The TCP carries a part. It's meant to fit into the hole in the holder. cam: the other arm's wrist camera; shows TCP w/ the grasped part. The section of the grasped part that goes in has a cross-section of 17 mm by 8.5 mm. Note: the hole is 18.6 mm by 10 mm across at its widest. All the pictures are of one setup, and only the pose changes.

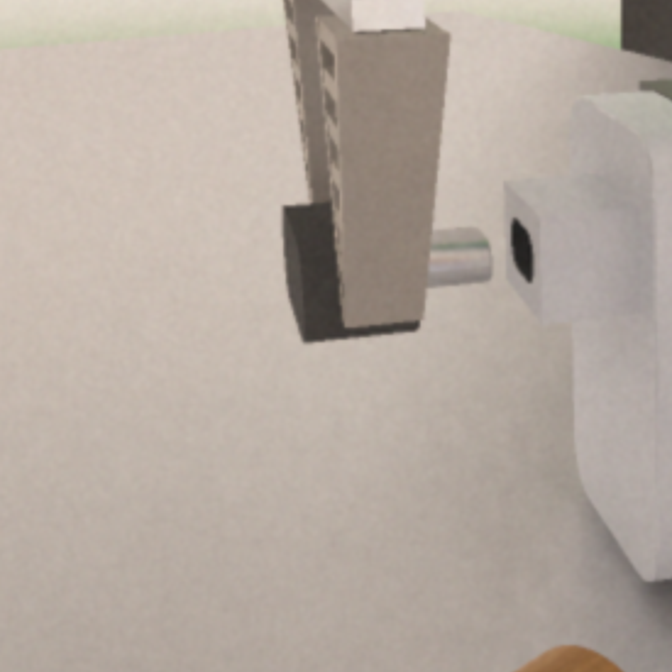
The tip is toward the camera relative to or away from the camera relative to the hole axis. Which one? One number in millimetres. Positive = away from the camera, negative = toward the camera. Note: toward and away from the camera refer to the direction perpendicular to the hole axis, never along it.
0
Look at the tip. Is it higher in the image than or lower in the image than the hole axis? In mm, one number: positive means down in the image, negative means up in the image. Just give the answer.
0
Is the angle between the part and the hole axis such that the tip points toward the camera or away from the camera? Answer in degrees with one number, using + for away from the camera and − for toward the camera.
0
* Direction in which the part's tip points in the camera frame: [0.96, -0.07, 0.28]

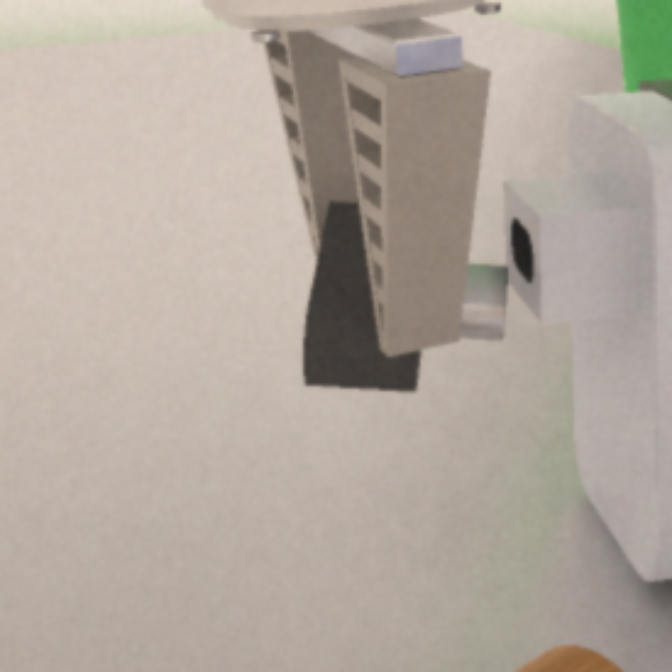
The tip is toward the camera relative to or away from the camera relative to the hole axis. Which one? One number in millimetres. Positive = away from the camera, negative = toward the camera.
3
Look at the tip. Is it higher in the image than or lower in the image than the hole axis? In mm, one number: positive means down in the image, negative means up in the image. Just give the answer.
10
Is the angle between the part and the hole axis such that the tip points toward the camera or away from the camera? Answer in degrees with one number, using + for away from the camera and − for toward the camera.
-12
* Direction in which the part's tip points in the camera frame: [1.00, 0.07, 0.06]

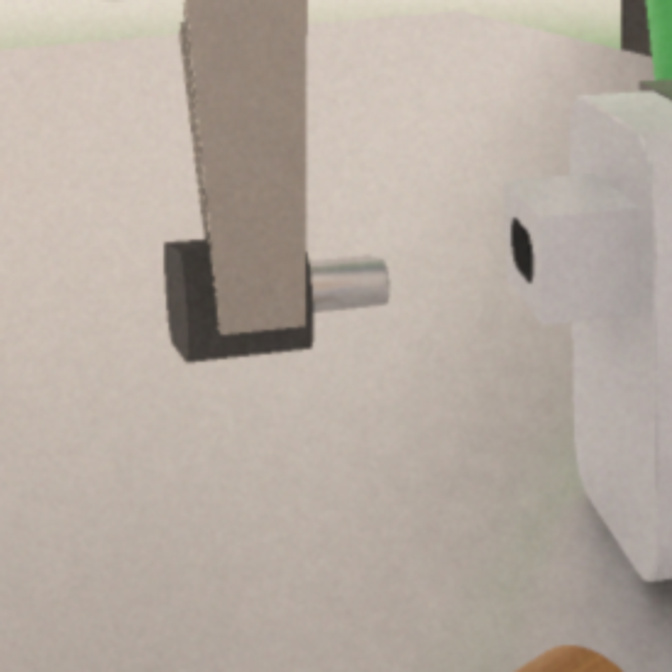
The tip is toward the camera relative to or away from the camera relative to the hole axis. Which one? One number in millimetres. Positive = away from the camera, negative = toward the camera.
-9
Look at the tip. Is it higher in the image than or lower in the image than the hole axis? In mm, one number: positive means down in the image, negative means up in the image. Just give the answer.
3
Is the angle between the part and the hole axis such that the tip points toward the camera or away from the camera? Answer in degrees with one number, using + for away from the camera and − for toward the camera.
5
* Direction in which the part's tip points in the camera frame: [0.93, -0.06, 0.36]

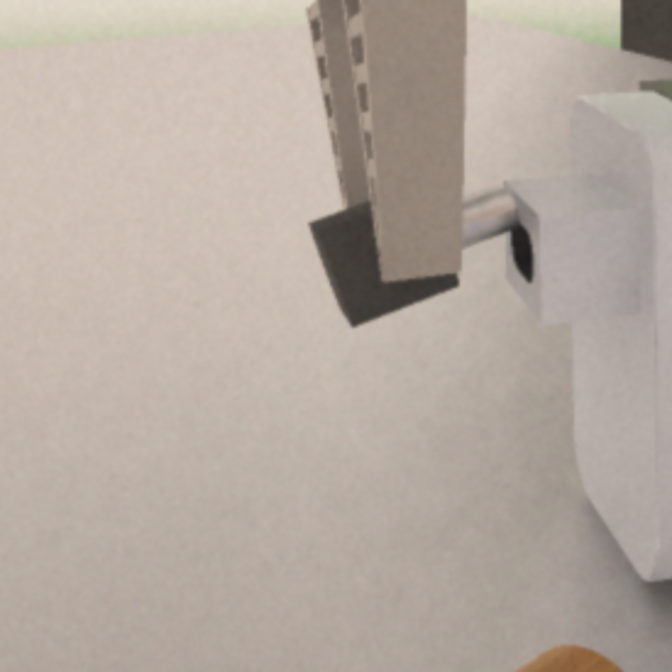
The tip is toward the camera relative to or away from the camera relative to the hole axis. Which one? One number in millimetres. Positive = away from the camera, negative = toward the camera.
-2
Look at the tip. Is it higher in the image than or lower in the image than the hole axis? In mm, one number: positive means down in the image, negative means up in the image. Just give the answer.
-9
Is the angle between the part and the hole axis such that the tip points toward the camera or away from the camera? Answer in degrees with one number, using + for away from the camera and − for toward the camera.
-3
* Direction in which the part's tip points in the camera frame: [0.91, -0.34, 0.23]
